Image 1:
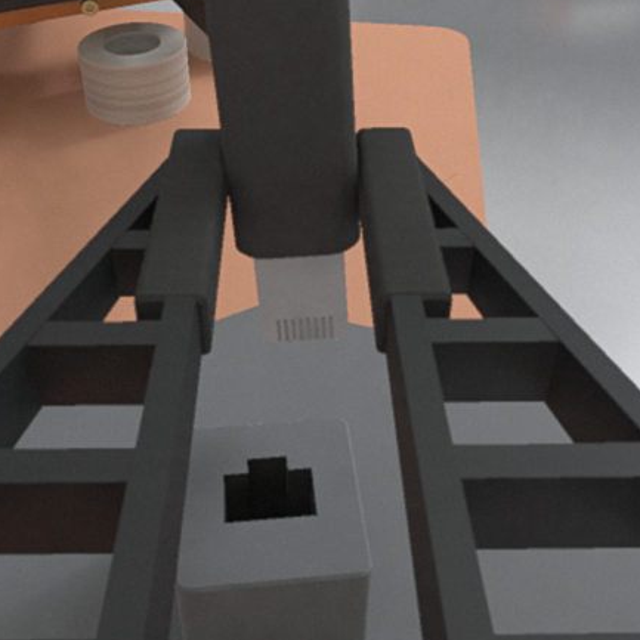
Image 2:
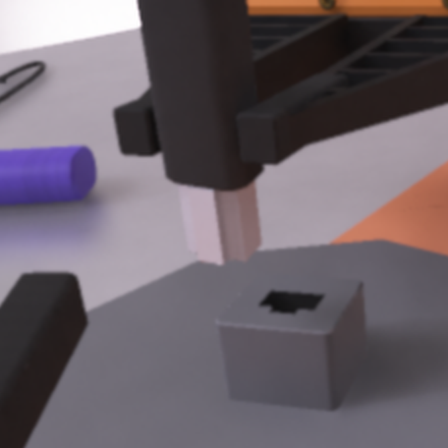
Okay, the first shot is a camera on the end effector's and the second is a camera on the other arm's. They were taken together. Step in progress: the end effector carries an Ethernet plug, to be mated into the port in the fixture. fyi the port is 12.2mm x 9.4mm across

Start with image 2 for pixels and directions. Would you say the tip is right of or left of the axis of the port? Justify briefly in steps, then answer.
Tip at (225, 248), port at (291, 300)
Gap along the axis ≈ 16.9 mm
Pushed straight in, it lands at (236, 329)
Its miss has a component of 58.2 px left
Scale that way ≈ 5.07 px/mm
Offset = 58.2 / 5.07 = 11.5 mm
Answer: left
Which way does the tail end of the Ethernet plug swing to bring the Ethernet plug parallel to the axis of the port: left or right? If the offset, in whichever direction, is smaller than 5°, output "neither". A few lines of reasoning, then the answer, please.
Tip at (225, 248)
30 mm back along its center line: (204, 91)
If it were straight, that would be at (203, 85)
The difference has a component of 1.5 px right
At about 6.11 px/mm, that's 1.5 / 6.11 = 0.2 mm
Its tail end leans asin(0.2 / 30) = 0° that way
Answer: neither
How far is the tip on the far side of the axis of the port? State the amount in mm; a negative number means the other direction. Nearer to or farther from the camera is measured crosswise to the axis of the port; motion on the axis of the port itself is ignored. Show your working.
Image 2: tip at (225, 248), port at (291, 300)
Image 1: tip at (305, 326), port at (269, 494)
Let g be the gap along the axis, d the offset away from image 2's camera, and s the offset to the right in image 2
s ≈ -11.5 mm
In image 2 it looks 10.7 mm out along the axis: 0.9 g + 0.44 d + 0.02 s = 10.7
In image 1 it looks 21.0 mm out along the axis: 0.56 g - 0.74 d - 0.37 s = 21.0
Solving: g = 16.9 mm, d = -9.8 mm
Answer: -9.8
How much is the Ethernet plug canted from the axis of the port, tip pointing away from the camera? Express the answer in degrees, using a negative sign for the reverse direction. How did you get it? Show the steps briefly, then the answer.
Tip at (225, 248)
30 mm back along its center line: (204, 91)
If it were straight, that would be at (203, 85)
The difference has a component of 4.9 px toward the camera
At about 1.26 px/mm, that's 4.9 / 1.26 = 3.9 mm
Its tail end leans asin(3.9 / 30) = 7° that way, so its tip points away from the camera
Answer: 7
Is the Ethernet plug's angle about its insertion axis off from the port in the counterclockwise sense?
No.
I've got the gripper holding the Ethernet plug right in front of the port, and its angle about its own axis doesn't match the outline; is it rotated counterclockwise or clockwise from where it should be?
It's rotated 5° clockwise from where it should be.
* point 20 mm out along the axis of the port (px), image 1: (265, 392)
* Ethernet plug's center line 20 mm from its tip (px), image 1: (294, 201)
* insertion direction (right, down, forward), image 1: [0.00, 0.85, 0.52]
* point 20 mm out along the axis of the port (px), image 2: (282, 208)
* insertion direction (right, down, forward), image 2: [0.04, 0.90, 0.43]
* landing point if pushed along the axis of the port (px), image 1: (305, 408)
